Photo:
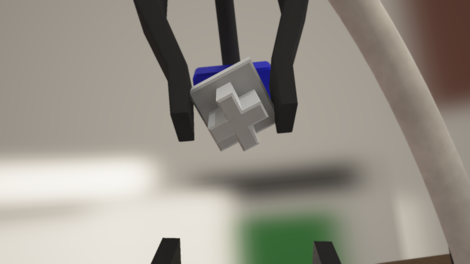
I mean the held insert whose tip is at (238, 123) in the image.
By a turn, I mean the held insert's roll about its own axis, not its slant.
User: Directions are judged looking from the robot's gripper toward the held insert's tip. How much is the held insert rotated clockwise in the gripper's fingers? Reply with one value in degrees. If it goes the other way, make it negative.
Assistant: 23
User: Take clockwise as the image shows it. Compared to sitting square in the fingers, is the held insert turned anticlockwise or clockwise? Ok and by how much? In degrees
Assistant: anticlockwise, 23°
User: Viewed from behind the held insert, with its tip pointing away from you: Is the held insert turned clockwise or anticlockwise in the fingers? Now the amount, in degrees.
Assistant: clockwise, 23°
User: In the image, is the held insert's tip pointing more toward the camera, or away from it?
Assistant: toward
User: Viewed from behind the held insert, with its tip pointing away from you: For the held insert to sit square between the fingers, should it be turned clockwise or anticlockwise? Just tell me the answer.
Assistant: anticlockwise
